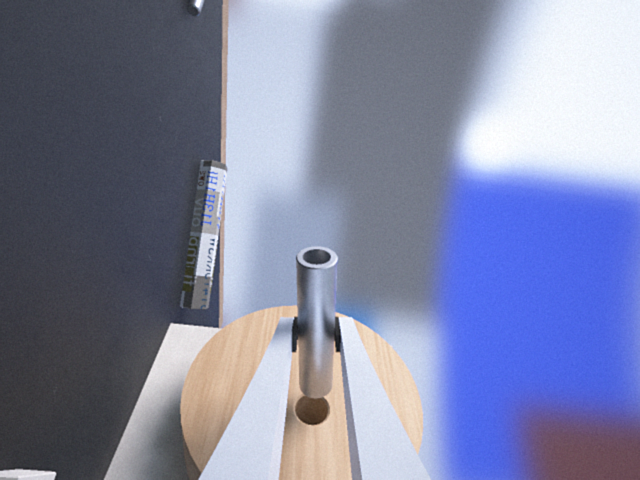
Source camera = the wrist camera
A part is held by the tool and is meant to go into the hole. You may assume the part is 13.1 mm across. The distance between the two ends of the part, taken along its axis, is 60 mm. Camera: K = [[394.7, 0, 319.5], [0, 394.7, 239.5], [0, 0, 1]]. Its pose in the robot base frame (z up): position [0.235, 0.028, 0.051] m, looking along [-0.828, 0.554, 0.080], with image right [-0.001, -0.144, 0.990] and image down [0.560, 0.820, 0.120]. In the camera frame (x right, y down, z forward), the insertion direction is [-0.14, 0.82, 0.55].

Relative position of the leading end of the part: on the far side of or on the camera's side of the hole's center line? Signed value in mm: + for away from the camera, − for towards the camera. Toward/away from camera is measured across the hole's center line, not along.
3.2

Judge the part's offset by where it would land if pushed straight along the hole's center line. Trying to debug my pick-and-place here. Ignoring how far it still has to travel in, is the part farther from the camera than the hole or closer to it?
Farther

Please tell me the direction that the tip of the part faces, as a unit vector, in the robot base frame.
[0.06, 0.99, 0.13]

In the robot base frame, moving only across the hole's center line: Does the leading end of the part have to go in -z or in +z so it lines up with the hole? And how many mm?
-z, 0.1 mm

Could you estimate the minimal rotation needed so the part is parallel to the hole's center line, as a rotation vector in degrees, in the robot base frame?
[-8, 0, 3]

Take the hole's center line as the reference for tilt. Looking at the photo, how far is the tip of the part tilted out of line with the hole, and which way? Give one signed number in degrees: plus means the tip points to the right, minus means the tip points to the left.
8°

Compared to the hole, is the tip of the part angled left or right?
Right.

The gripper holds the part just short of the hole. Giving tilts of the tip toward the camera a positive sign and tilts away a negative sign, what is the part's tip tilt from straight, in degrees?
+2°

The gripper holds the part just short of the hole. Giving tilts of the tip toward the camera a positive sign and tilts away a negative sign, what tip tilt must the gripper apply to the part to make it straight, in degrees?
-2°

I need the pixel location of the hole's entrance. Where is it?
(311, 408)

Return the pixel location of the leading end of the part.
(315, 384)

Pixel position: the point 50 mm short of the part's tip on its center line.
(316, 281)

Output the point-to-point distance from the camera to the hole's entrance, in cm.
17.3 cm

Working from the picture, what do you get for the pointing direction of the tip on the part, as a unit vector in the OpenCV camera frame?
[-0.01, 0.86, 0.51]

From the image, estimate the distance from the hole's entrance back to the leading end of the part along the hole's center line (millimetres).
11.3 mm

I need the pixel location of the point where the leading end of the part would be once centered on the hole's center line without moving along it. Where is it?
(315, 391)

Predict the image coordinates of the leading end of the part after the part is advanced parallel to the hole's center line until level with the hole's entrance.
(312, 401)

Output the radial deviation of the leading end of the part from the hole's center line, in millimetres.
3.2 mm
